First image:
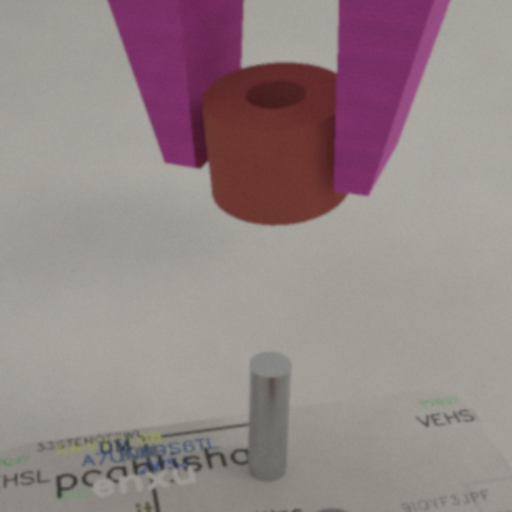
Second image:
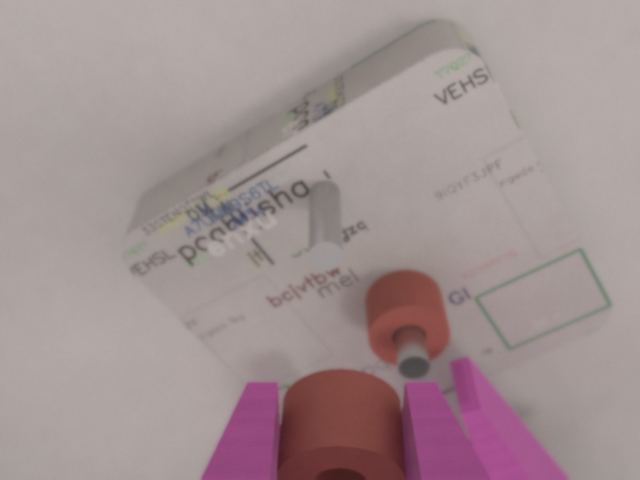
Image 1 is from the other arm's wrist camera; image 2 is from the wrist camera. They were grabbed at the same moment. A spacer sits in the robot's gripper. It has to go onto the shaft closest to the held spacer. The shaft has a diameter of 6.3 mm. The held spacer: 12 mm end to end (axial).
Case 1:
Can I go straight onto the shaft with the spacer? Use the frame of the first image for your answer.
Not yet. Swing the spacer's tail end 4.2° right and 5.1° away from the camera, pivoting on its leading end. Move the spacer 1 mm left and 4 mm away from the camera. Then push it straight on.

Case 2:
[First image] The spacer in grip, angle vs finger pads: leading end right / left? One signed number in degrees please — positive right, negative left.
2.1
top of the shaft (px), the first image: (270, 364)
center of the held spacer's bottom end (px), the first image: (280, 188)
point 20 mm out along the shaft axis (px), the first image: (274, 247)
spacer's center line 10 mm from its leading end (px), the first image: (276, 113)
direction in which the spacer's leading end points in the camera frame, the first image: [0.08, 0.74, 0.66]
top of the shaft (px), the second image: (326, 256)
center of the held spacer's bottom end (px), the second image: (341, 404)
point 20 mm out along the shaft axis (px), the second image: (327, 333)
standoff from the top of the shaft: 31 mm
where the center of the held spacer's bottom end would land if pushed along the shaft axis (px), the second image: (336, 274)
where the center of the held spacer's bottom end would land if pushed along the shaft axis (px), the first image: (273, 382)

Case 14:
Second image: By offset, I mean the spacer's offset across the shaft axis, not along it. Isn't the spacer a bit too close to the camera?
No

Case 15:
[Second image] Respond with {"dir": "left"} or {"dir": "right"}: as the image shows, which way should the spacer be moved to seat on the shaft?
{"dir": "left"}
